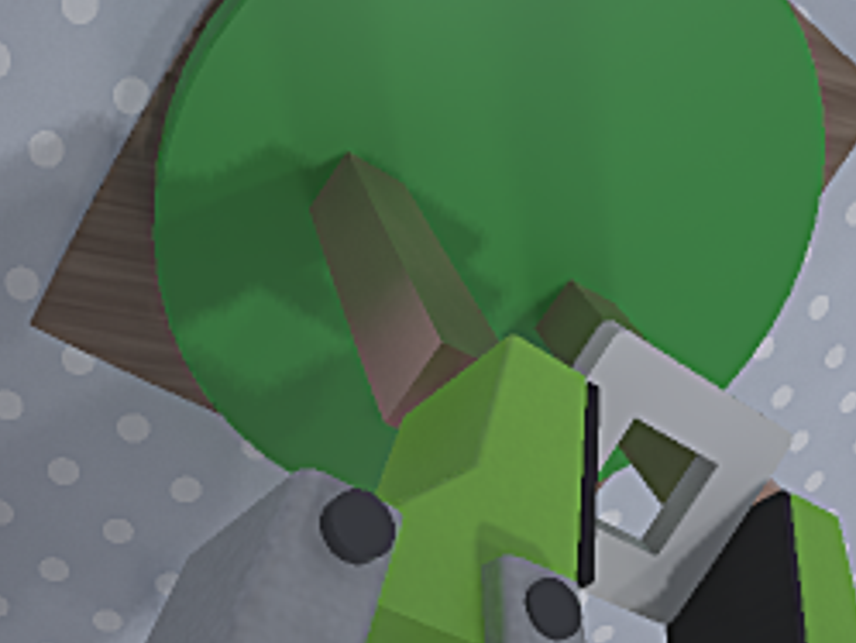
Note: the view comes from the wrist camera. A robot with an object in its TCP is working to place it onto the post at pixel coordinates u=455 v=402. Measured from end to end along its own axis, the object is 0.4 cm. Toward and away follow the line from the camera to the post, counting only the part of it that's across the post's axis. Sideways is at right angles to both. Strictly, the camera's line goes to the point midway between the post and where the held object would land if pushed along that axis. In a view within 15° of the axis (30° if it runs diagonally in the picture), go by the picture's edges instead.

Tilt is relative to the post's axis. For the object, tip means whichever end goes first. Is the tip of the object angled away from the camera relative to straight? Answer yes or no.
yes
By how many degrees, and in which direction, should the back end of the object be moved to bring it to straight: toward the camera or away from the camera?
14°, away from the camera
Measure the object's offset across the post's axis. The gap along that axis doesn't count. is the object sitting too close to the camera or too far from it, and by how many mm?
too far from the camera, 11 mm
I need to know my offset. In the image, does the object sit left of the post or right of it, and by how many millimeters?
Right of it, 11 mm
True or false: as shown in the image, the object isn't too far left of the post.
True
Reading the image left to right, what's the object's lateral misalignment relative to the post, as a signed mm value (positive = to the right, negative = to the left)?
+11 mm
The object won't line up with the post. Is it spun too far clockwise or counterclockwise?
It's spun 3° too far clockwise.
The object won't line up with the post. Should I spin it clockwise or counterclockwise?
Spin it 3° counterclockwise.
